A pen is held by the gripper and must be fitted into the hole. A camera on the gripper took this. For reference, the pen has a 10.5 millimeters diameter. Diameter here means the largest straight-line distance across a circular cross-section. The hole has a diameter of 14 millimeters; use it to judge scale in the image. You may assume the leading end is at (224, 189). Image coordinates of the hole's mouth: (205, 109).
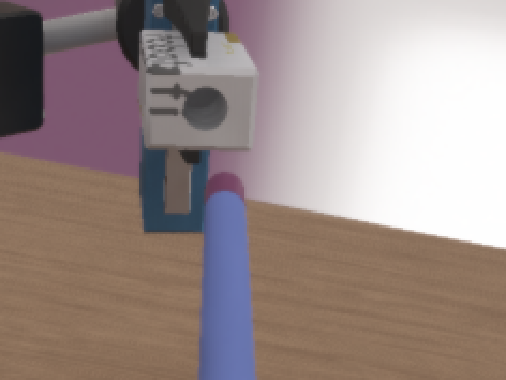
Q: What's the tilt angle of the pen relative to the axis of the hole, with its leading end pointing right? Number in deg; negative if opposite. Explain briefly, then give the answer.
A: Leading end at (224, 189)
50 mm back along its center line: (225, 271)
If it were straight, that would be at (250, 267)
The difference has a component of 24.6 px left
At about 4.5 px/mm, that's 24.6 / 4.5 = 5.5 mm
Its tail end leans asin(5.5 / 50) = 6° that way, so its leading end points right
Final answer: +6
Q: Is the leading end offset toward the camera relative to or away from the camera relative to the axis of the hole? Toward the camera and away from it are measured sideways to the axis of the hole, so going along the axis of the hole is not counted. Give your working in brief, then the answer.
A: Leading end at (224, 189), hole at (205, 109)
Gap along the axis ≈ 51.3 mm
Pushed straight in, it lands at (206, 132)
Its miss has a component of 22.0 px away from the camera
Scale that way ≈ 3.09 px/mm
Offset = 22.0 / 3.09 = 7.1 mm
Final answer: away
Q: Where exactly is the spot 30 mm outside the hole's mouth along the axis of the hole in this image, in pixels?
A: (215, 138)
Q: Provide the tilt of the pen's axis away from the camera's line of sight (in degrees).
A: 21°
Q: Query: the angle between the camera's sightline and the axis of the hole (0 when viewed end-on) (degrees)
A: 17°
